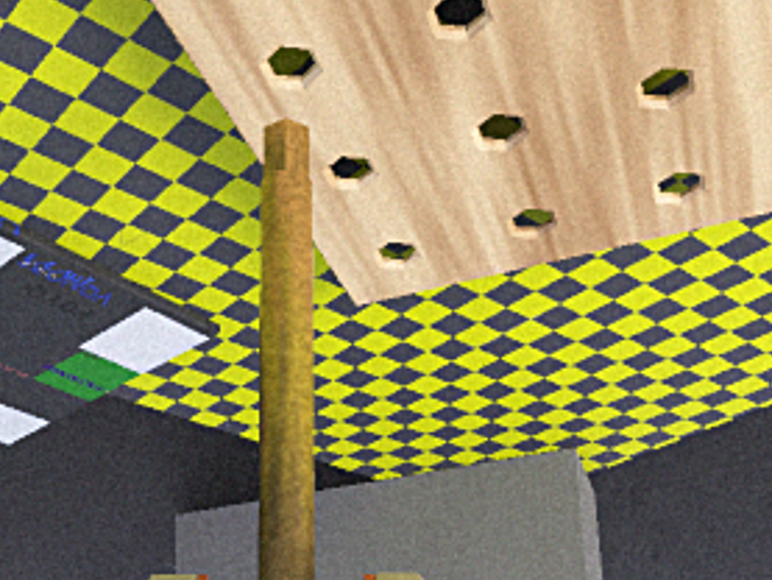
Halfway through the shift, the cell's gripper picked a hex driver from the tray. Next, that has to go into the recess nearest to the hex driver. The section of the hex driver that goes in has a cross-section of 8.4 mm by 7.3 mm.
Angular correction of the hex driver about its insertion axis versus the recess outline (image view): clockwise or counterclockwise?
counterclockwise
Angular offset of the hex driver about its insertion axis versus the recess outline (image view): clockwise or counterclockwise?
clockwise
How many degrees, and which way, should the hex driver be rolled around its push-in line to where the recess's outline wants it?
22° counterclockwise.
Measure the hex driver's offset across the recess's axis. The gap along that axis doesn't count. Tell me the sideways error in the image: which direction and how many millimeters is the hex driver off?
Left, 1.0 mm
